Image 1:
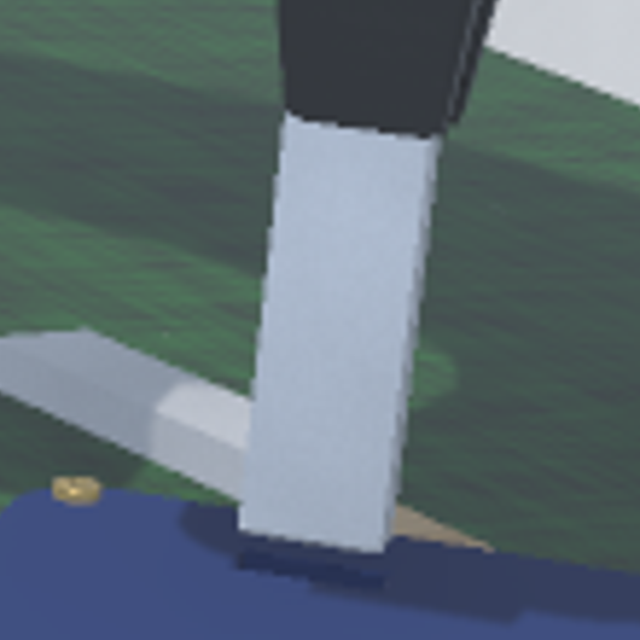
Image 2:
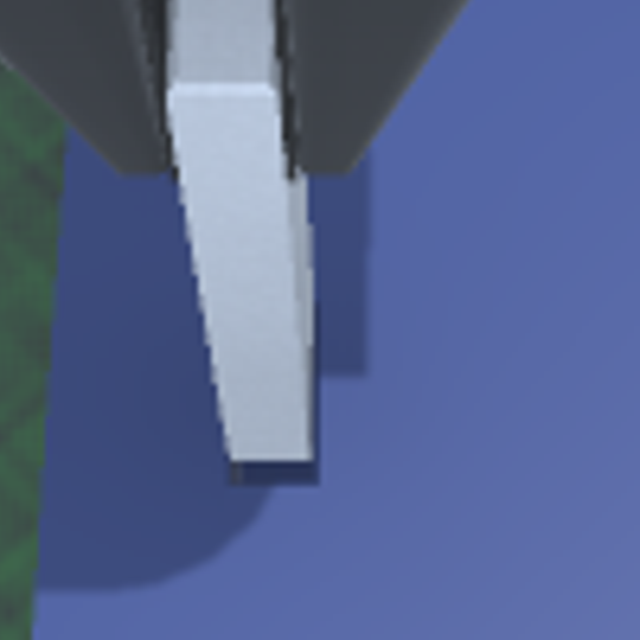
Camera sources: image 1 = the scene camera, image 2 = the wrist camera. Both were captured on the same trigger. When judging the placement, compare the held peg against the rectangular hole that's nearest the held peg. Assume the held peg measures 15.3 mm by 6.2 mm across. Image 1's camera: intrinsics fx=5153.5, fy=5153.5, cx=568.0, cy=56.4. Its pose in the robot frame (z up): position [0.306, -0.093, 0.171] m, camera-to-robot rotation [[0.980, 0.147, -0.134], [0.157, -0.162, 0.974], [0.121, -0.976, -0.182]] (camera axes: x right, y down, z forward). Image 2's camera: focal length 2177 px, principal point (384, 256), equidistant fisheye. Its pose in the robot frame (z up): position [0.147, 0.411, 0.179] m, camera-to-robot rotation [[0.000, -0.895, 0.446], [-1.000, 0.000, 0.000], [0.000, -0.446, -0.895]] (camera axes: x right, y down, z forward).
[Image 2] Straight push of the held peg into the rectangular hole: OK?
Yes. It's lined up and straight, so push it straight in.
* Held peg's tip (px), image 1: (314, 537)
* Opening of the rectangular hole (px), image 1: (310, 570)
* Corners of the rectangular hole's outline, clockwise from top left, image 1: (244, 550), (390, 574), (377, 591), (229, 566)
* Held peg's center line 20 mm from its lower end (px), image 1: (336, 352)
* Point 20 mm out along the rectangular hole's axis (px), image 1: (332, 386)
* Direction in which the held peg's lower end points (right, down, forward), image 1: [-0.12, 0.98, 0.18]
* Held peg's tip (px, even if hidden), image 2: (272, 373)
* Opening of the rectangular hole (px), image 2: (274, 391)
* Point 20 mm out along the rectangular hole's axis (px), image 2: (262, 284)
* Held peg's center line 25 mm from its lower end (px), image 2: (255, 229)
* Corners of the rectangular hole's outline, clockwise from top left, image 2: (235, 303), (317, 303), (315, 483), (230, 482)
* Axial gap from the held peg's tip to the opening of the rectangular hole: 4 mm
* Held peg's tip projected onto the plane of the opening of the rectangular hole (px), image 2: (274, 391)
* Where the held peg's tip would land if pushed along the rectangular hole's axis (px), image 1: (310, 570)
